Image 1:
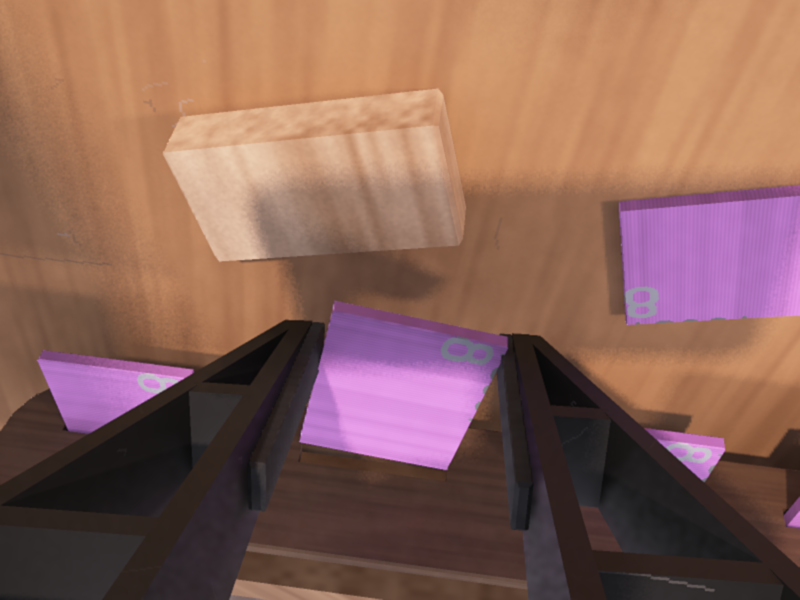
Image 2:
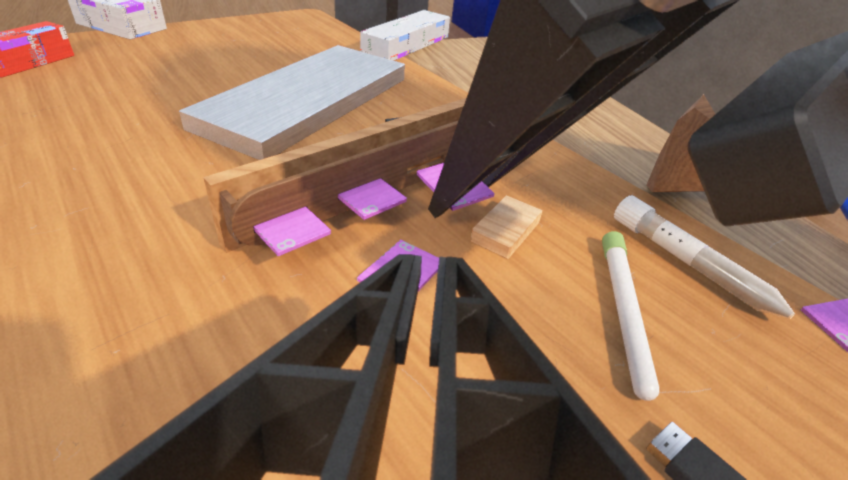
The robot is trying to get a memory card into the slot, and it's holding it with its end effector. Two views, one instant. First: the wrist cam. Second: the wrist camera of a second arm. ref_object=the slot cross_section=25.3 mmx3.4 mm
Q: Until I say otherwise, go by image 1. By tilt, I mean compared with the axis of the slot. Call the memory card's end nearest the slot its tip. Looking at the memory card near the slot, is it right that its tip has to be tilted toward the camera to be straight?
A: No
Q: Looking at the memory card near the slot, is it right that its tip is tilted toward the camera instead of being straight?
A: Yes
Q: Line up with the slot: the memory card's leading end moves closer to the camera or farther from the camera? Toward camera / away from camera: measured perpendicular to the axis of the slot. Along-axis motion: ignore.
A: Farther
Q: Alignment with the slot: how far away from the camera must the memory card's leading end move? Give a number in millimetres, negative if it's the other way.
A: +3
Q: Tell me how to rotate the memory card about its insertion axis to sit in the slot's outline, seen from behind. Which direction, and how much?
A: Clockwise, 2 degrees
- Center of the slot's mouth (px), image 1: (373, 462)
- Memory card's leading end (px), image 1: (374, 451)
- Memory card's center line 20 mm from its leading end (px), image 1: (401, 377)
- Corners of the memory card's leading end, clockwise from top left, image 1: (301, 431), (446, 459), (446, 470), (299, 442)
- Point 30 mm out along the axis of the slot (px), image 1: (379, 355)
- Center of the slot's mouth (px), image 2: (426, 164)
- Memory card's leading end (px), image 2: (437, 166)
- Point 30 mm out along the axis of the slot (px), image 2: (467, 190)
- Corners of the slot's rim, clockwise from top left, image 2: (407, 168), (444, 154), (443, 160), (407, 174)
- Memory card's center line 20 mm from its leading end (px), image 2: (459, 188)
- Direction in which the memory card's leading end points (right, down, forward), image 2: [-0.52, -0.61, 0.60]
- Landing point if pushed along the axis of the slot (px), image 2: (426, 159)
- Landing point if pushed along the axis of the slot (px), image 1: (372, 477)
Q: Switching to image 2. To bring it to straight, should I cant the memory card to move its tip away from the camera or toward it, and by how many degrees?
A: Tip toward the camera, 6°
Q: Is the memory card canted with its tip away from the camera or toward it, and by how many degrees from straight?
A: Tip away from the camera, 6°
